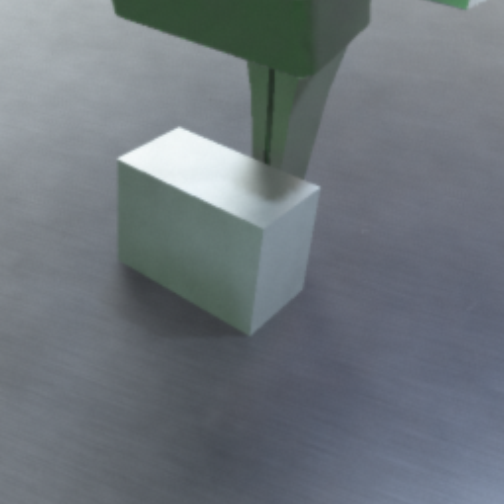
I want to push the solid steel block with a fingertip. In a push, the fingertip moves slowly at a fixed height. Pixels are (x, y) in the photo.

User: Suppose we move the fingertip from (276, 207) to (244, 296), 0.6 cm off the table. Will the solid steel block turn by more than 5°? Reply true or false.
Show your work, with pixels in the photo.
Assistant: In the photo, it goes mostly down.
The center of mass is at (212, 225). Projected to the push's height, it's at (209, 261).
The push's line passes right of the center of mass.
Pushing down, right of the center of mass, turns it clockwise.
Answer: true
